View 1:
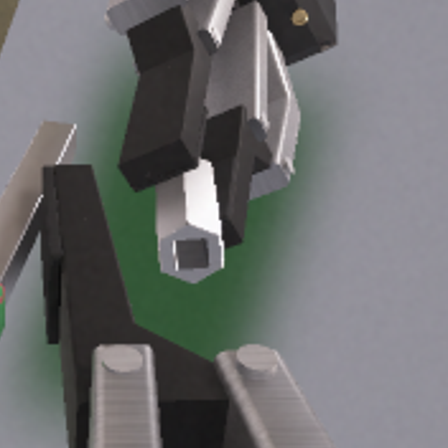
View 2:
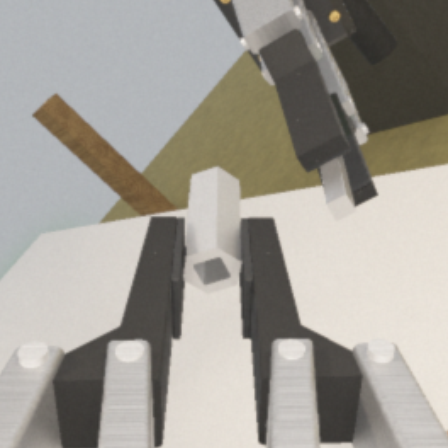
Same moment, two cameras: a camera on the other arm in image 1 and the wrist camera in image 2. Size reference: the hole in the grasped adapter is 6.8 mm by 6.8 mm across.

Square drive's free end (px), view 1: x=58, y=138
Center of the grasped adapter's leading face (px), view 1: x=190, y=254
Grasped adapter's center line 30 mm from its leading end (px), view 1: x=184, y=183
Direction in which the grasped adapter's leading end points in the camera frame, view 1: [-0.07, 0.46, -0.88]
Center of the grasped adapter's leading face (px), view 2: x=214, y=188
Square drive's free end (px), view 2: x=341, y=208
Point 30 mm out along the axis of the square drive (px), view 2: x=353, y=268
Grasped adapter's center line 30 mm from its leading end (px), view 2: x=212, y=265
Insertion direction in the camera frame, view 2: [-0.02, -0.50, 0.87]
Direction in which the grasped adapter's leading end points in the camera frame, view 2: [-0.07, -0.62, 0.79]
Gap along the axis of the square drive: 6.5 mm
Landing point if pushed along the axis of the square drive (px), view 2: x=215, y=177
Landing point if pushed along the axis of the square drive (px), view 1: x=187, y=272

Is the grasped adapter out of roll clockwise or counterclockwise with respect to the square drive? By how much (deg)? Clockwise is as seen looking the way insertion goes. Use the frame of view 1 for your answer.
Clockwise, 10.0°

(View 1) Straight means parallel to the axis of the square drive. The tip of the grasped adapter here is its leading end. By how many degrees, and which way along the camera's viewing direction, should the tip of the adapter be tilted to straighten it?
3.7° away from the camera

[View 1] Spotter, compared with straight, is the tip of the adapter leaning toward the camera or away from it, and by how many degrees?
Toward the camera, 3.7°

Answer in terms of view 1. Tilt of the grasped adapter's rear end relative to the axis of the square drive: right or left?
Left

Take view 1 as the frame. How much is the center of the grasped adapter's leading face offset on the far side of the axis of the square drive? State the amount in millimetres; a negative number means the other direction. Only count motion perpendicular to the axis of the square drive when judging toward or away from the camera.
19.1

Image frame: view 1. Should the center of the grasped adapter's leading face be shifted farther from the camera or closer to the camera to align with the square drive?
Closer
